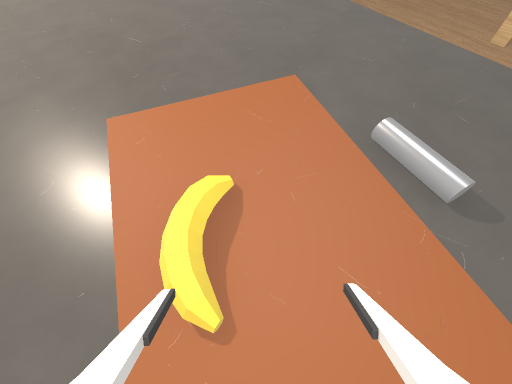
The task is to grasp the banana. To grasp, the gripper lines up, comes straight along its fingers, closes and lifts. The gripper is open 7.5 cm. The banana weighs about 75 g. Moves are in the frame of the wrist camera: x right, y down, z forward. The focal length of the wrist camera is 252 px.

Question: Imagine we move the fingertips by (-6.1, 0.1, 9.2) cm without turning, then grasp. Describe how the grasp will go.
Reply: It's held firmly, and lifts cleanly.

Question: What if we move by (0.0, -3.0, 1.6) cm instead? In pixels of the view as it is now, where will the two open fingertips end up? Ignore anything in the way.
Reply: (185, 221) and (332, 216)

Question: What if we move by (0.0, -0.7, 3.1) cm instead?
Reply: (193, 257) and (324, 253)

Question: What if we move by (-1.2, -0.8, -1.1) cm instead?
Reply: (138, 283) and (323, 278)

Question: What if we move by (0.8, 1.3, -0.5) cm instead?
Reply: (190, 326) and (366, 321)

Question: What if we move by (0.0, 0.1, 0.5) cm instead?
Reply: (179, 290) and (339, 286)

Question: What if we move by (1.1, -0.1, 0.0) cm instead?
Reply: (201, 289) and (368, 284)

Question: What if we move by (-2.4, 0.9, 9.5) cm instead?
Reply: (183, 257) and (273, 255)
